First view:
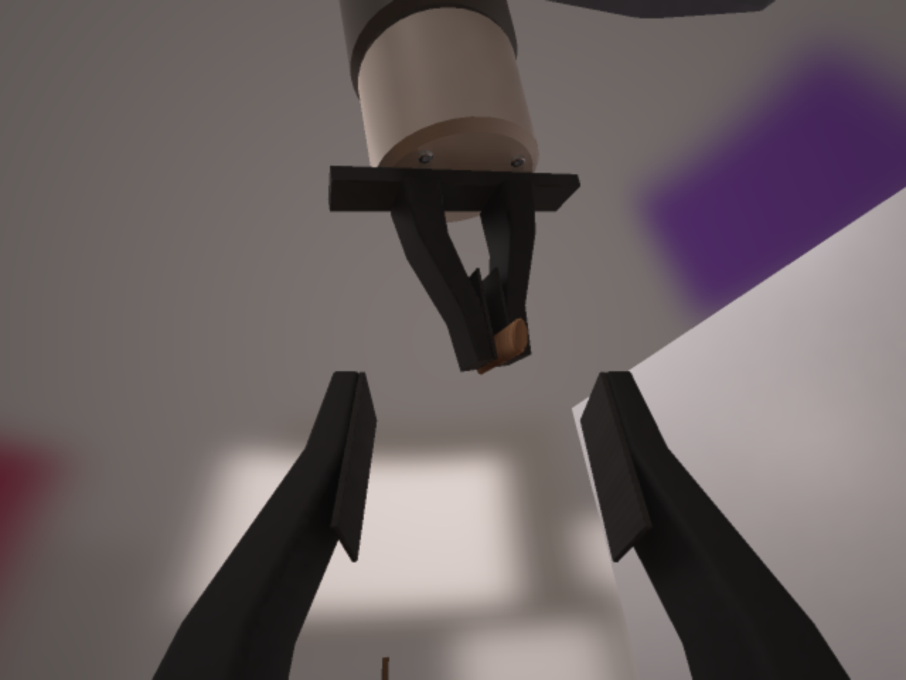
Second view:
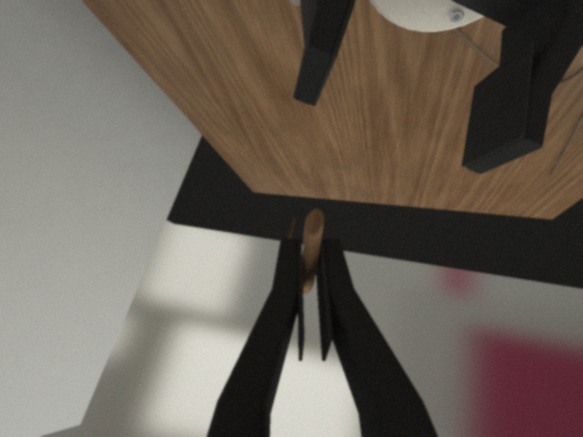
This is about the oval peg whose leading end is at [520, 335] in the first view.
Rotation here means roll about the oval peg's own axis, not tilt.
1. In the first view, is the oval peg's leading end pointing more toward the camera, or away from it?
Toward
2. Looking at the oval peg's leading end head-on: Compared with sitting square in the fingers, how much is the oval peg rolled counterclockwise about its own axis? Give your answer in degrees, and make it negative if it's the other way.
-15
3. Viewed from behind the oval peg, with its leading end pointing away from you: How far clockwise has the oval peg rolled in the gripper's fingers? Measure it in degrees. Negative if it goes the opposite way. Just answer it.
-15
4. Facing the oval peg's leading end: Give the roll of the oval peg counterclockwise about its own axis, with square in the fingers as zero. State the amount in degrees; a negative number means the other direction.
-15
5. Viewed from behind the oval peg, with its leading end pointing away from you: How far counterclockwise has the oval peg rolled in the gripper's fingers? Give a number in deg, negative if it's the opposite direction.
15
